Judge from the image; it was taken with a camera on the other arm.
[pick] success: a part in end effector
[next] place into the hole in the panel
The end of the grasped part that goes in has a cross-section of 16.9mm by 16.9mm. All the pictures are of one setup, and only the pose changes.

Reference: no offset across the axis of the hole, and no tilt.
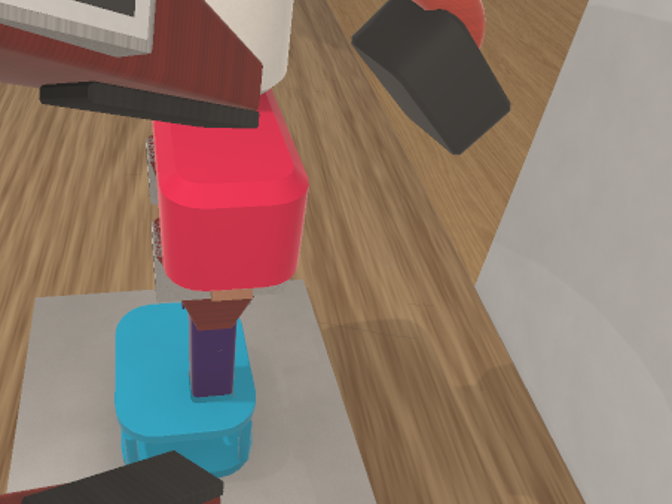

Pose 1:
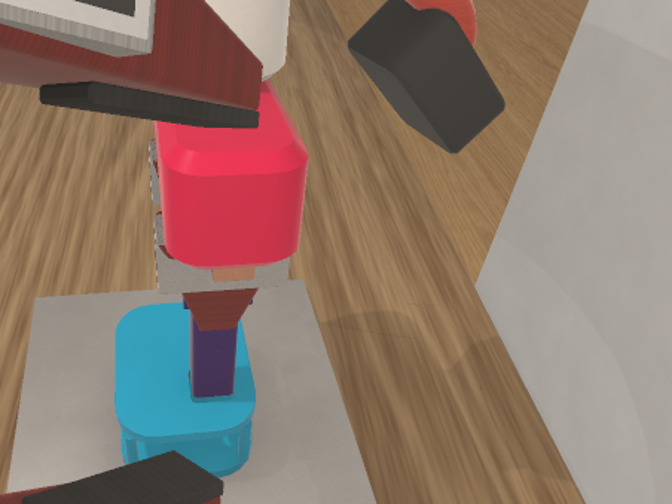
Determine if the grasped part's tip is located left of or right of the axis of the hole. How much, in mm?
right, 0.3 mm
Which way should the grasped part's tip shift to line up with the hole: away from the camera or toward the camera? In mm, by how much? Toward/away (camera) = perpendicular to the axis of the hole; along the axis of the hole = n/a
0.0 mm
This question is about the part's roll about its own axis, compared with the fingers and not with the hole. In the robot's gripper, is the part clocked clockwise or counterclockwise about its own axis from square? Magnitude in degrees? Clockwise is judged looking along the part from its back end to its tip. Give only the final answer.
0 deg

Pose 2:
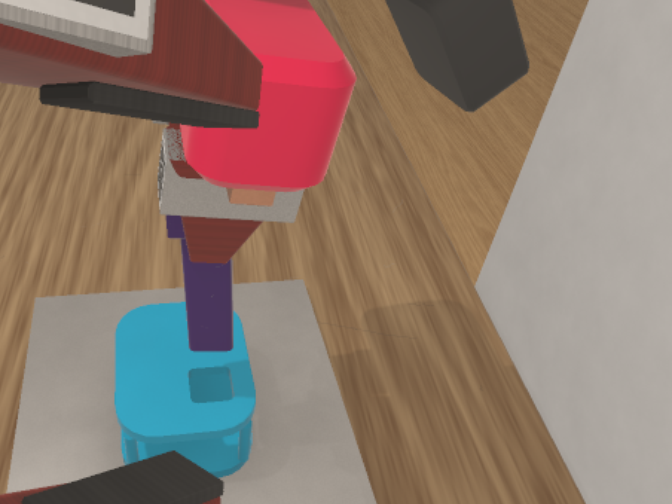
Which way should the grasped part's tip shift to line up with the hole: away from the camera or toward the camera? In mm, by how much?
toward, 1.7 mm
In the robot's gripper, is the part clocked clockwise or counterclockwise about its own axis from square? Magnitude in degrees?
clockwise, 8 deg

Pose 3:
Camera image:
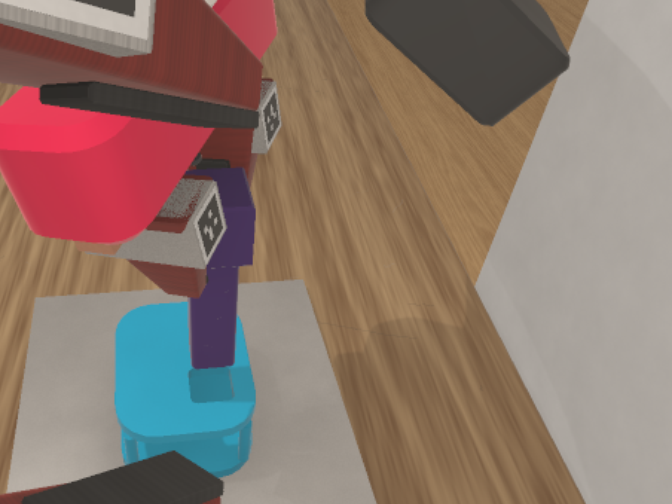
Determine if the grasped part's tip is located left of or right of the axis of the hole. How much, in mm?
0.0 mm
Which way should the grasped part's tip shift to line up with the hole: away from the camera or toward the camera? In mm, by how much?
0.0 mm
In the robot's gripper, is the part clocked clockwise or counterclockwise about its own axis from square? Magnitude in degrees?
counterclockwise, 28 deg

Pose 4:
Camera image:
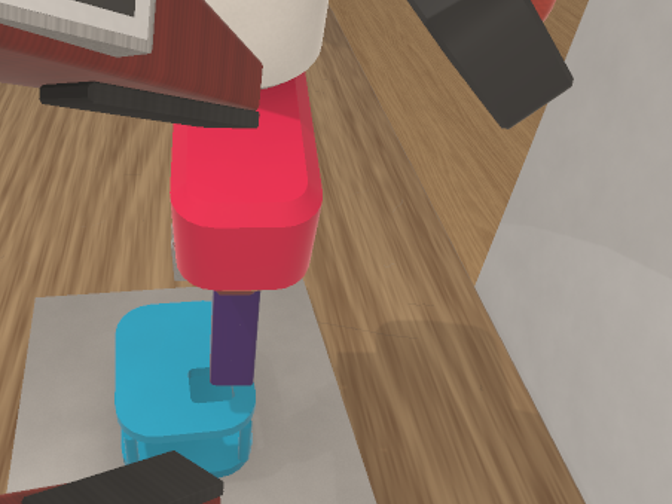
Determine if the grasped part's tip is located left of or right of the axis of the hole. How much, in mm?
right, 8.1 mm
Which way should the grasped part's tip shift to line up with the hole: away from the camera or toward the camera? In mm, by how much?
away, 5.7 mm
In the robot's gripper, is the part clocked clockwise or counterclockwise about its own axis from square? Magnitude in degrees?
clockwise, 1 deg

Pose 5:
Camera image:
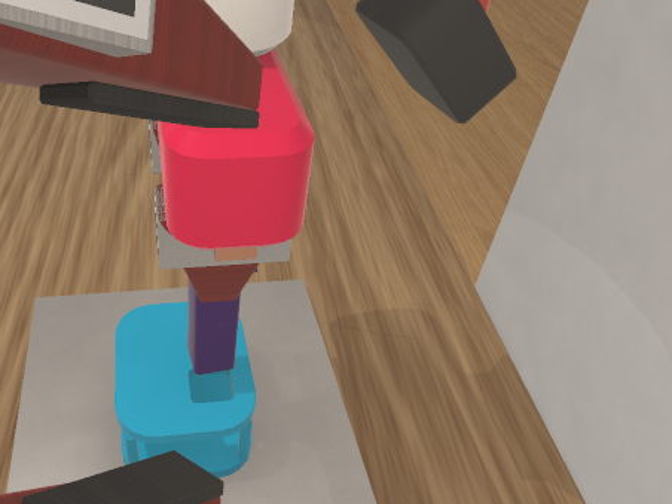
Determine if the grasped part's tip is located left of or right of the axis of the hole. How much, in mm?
left, 0.2 mm
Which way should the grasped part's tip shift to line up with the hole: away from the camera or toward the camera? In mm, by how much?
toward, 4.9 mm
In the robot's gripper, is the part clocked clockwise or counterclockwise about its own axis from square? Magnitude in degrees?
counterclockwise, 7 deg
